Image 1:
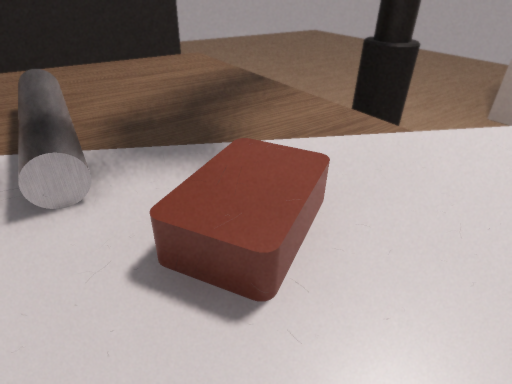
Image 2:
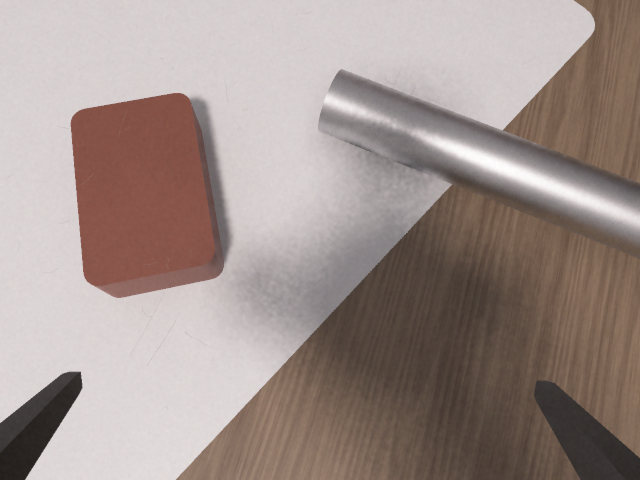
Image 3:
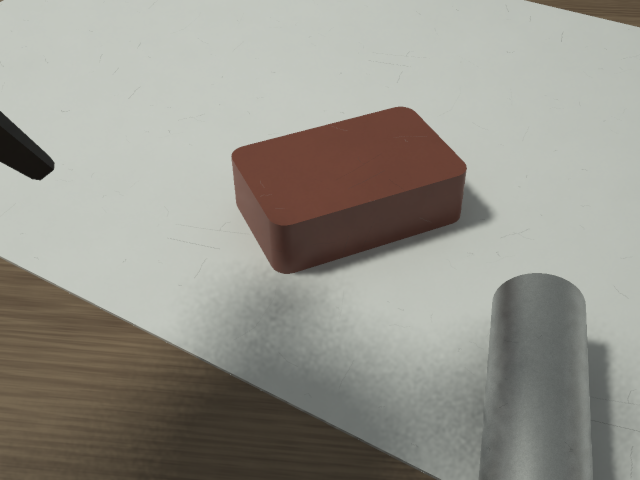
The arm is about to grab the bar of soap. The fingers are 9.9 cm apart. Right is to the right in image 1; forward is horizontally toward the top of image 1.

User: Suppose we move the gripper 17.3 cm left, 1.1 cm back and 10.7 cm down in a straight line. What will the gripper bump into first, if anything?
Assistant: The steel rod
